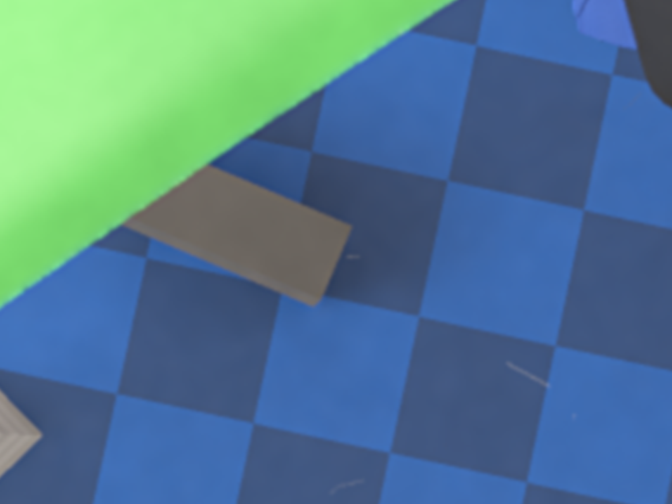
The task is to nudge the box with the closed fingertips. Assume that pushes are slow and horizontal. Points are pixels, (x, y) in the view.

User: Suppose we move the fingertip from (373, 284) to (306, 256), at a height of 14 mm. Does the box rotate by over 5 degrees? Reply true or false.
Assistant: false
